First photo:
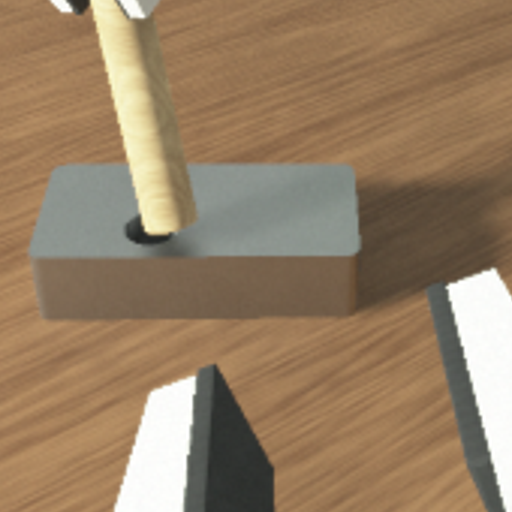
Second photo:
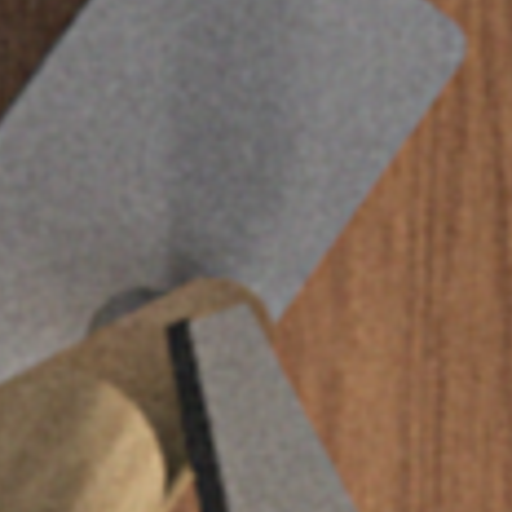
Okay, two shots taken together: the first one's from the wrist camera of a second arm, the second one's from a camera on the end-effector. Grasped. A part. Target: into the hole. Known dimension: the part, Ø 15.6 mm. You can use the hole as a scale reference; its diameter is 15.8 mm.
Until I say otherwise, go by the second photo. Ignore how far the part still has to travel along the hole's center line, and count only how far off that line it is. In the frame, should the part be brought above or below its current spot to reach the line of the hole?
Below

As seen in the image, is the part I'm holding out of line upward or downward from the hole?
upward

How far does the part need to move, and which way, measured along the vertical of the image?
2.1 mm toward the bottom

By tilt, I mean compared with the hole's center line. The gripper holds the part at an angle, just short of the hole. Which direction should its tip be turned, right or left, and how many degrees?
Left, 19 degrees

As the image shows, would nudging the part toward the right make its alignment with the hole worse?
Yes

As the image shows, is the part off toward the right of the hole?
Yes

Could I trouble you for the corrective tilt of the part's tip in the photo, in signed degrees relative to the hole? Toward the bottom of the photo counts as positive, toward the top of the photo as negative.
-2°

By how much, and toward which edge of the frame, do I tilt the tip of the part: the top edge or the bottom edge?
2° toward the top edge

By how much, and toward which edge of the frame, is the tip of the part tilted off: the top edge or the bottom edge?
2° toward the bottom edge
